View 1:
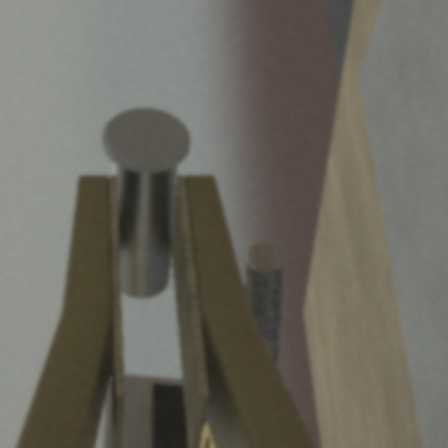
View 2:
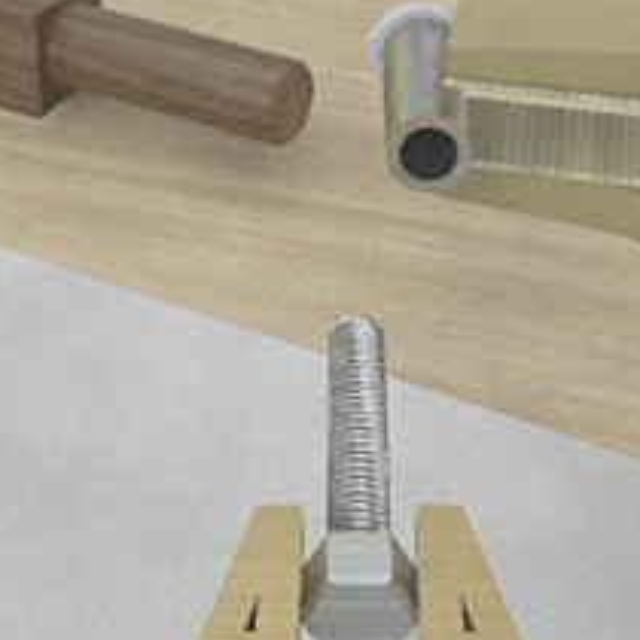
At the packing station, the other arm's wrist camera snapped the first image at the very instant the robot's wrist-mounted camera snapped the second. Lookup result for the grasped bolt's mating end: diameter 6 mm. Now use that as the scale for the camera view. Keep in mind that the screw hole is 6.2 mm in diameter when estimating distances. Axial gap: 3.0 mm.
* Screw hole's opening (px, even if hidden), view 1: [140, 274]
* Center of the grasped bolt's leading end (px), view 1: [264, 256]
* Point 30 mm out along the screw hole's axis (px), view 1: [134, 401]
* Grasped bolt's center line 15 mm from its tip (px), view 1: [262, 321]
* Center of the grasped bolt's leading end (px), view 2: [356, 336]
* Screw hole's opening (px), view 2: [428, 154]
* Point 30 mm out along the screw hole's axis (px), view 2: [441, 310]
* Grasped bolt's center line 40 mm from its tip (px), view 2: [359, 620]
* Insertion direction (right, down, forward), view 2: [0.00, -0.33, 0.94]
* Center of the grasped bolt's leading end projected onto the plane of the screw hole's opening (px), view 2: [356, 321]
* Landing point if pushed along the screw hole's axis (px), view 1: [266, 242]

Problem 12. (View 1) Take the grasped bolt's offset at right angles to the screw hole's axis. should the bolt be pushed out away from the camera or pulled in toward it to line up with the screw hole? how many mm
pulled in toward the camera, 10 mm

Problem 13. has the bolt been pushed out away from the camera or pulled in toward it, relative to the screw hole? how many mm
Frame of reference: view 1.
pushed out away from the camera, 10 mm

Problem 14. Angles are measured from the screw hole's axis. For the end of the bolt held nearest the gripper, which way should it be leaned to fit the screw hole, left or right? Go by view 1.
left

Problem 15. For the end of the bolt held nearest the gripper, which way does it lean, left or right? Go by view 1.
right

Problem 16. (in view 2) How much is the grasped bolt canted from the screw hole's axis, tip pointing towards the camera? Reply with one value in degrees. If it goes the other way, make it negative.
+4
